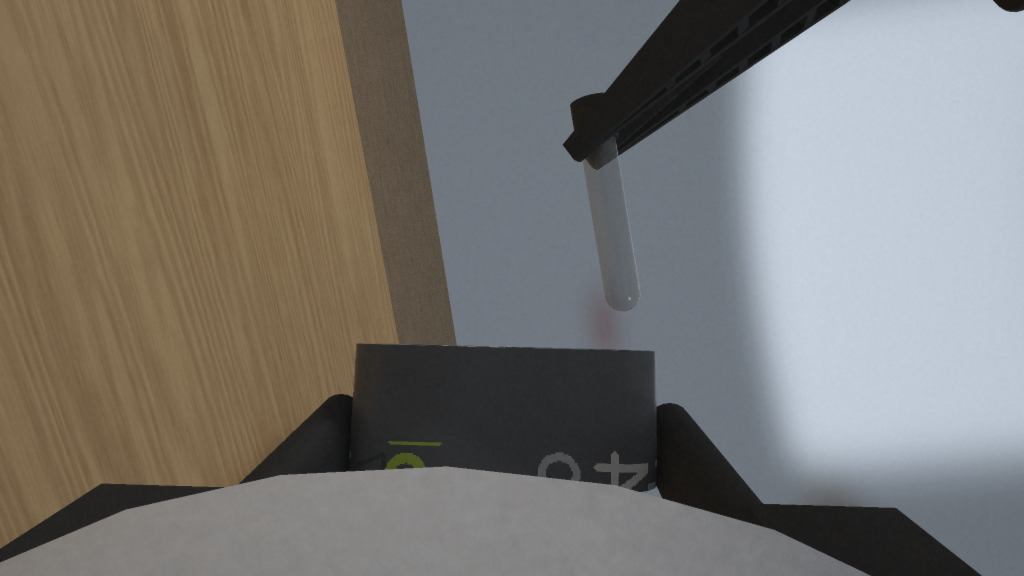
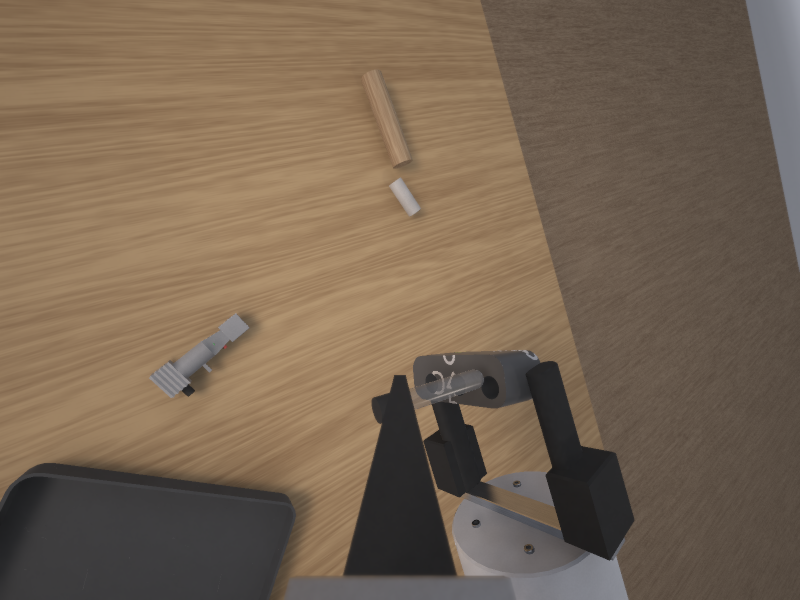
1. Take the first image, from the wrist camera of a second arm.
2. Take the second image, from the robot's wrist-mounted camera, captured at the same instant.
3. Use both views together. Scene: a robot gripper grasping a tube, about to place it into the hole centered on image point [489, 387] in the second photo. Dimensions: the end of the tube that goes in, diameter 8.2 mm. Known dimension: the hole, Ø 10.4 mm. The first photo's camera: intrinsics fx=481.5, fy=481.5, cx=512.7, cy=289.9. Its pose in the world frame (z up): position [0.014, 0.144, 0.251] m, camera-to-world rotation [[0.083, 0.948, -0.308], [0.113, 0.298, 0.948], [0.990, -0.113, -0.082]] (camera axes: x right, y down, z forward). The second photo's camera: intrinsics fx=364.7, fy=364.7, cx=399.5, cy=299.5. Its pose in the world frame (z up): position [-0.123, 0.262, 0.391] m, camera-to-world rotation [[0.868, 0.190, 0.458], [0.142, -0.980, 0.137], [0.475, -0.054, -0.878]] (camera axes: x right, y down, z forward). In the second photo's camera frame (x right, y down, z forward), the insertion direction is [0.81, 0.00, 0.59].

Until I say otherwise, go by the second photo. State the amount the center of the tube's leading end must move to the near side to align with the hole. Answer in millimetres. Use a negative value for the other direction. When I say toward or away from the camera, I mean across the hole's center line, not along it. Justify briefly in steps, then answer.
The second photo: tip at x=481, y=376, hole at x=489, y=387
The first photo: tip at x=625, y=310, hole at x=612, y=349
Let g be the gap along the axis, d the offset away from the second photo's camera, and s the offset downward in the second photo
s ≈ -5.2 mm
In the second photo it looks 2.3 mm out along the axis: 0.67 g + 0.74 d + 0.02 s = 2.3
In the first photo it looks 9.2 mm out along the axis: 1.0 g - 0.01 s = 9.2
Solving: g = 9.1 mm, d = -5.0 mm
Answer: -5.0
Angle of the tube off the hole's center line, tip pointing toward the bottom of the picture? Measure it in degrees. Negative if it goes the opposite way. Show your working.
Tip at x=481, y=376
30 mm back along its center line: x=421, y=396
If it were straight, that would be at x=428, y=386
The difference has a component of 8.5 px toward the bottom of the picture
At about 2.65 px/mm, that's 8.5 / 2.65 = 3.2 mm
Its back end leans asin(3.2 / 30) = 6° that way, so its tip points toward the top of the picture
Answer: -6
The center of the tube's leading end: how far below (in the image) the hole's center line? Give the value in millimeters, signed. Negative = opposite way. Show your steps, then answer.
Tip at x=481, y=376, hole at x=489, y=387
Gap along the axis ≈ 9.2 mm
Pushed straight in, it lands at x=495, y=374
Its miss has a component of 11.9 px toward the top of the picture
Scale that way ≈ 2.3 px/mm
Offset = 11.9 / 2.3 = 5.2 mm
Answer: -5.2
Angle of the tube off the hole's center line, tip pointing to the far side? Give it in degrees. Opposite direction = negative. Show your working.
If it were straight, the tube would be seen about 43° from end-on
It's seen about 55° from end-on
Its back end leans 55 - 43 = 12° to the far side, so its tip points to the near side
Answer: -12
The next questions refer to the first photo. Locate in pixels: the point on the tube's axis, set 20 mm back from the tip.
x=611, y=226
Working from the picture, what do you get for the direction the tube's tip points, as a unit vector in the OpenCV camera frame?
[0.17, 0.99, 0.03]
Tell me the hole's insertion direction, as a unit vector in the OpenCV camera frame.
[-0.03, 0.99, -0.11]
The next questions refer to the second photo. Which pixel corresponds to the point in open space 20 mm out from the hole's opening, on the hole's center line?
x=458, y=394
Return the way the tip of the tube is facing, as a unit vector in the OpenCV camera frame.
[0.89, -0.16, 0.43]
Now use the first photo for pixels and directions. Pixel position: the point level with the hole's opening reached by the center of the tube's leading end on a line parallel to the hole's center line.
x=625, y=349
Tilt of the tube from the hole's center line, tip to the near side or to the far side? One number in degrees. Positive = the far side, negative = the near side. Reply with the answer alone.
+10
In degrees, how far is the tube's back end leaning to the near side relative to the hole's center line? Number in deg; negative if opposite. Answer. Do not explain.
+10
